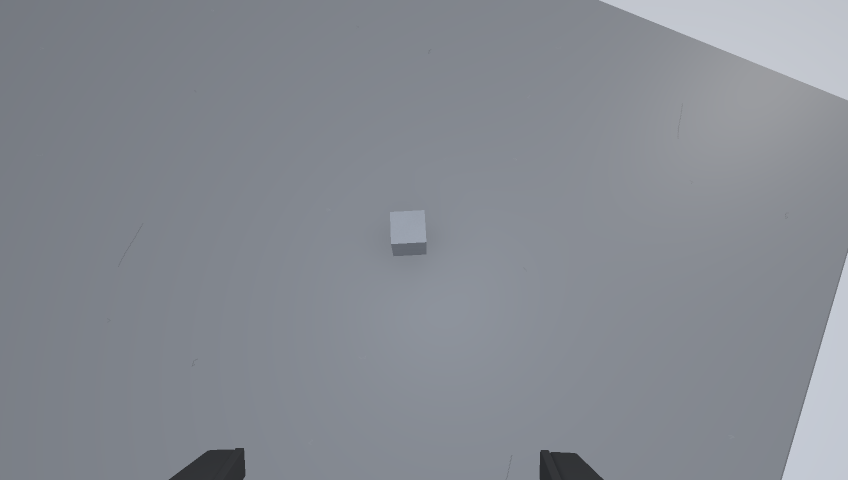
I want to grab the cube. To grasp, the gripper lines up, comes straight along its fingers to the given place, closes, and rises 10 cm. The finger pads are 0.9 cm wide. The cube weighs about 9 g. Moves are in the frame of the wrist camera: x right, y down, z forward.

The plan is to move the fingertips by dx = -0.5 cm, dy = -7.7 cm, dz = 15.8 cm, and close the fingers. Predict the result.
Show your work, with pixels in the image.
Open fingertips: (334, 214) and (468, 214)
Their height above the table: 2.9 cm
Way in: clear.
Between the pads: nothing. They close 0.7 cm short of it.
Answer: The fingers miss it, and close on air.

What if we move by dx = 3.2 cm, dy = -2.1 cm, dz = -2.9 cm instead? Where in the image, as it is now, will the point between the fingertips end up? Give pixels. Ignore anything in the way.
(531, 426)

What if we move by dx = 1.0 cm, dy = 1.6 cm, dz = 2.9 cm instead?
(426, 469)

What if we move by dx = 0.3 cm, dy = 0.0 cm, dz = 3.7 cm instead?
(408, 413)

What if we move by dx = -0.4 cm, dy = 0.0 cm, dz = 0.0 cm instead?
(377, 462)

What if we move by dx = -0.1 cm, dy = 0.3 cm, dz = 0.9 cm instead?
(389, 458)

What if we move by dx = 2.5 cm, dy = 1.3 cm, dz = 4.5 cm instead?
(467, 439)
